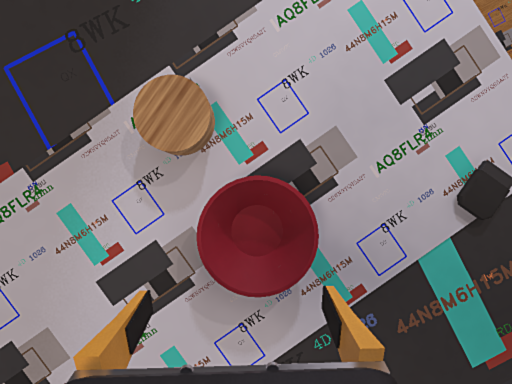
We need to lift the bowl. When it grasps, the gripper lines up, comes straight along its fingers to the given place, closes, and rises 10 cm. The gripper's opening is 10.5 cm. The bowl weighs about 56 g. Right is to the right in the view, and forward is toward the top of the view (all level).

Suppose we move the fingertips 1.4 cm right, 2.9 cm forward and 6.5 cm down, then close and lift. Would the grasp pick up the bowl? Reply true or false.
true
